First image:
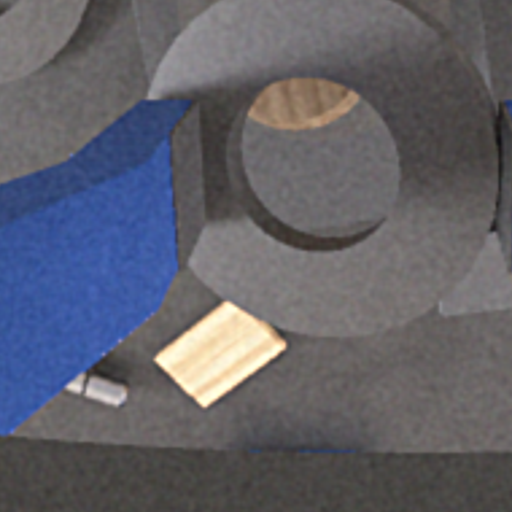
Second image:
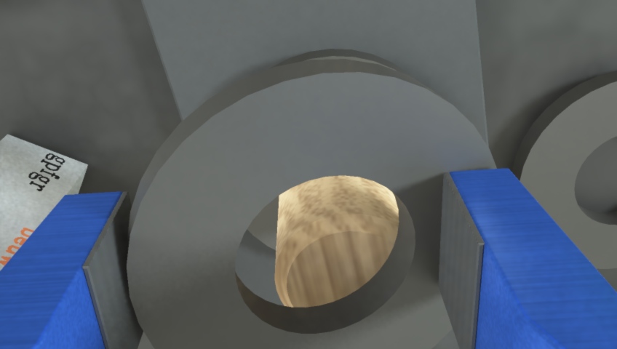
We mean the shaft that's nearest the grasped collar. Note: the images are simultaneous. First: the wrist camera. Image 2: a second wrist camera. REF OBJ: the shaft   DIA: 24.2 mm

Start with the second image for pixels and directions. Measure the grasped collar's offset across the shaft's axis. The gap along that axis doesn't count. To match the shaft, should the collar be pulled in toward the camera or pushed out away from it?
Pushed out
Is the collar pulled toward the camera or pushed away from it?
pulled
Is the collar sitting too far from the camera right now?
No
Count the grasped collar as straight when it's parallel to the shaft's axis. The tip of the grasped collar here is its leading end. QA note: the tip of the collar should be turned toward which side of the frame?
Right
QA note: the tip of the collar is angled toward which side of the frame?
Left
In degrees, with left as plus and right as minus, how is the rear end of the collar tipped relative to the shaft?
-14°
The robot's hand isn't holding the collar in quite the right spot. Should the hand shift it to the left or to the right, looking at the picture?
It should shift it to the right.
